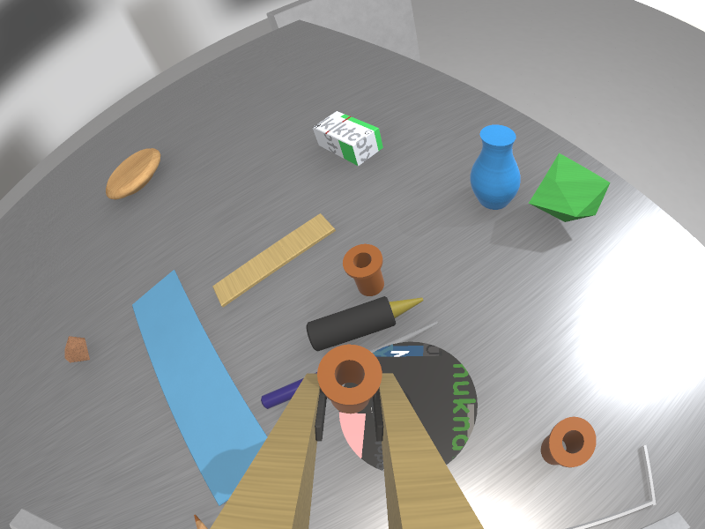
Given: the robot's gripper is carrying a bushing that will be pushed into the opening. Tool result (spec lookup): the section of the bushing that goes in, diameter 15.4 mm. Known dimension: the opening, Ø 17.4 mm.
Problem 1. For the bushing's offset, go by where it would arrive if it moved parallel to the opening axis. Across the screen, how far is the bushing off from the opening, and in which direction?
13 mm to the left

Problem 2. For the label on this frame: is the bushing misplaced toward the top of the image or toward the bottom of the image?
Top

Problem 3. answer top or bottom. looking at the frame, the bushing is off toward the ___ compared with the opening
top

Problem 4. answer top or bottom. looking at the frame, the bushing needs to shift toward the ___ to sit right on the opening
bottom

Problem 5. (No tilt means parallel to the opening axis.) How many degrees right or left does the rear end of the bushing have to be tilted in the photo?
13° left.

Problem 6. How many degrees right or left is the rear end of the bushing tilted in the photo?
13° right.

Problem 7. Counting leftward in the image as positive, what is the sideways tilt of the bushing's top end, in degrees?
-13°
